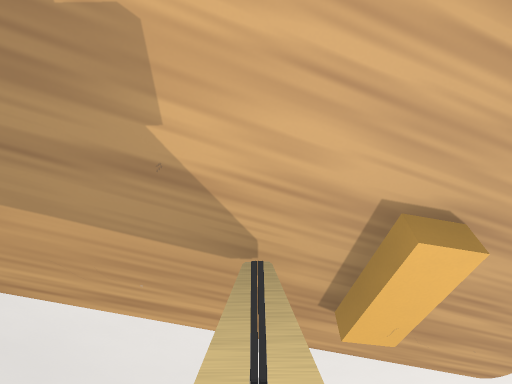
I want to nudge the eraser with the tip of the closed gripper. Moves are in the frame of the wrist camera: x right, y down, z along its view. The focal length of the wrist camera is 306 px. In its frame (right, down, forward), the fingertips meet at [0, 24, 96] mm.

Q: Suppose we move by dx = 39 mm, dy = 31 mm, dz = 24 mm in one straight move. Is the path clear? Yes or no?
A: No

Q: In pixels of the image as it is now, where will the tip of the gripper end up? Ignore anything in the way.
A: [357, 332]

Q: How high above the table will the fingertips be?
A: 5 mm
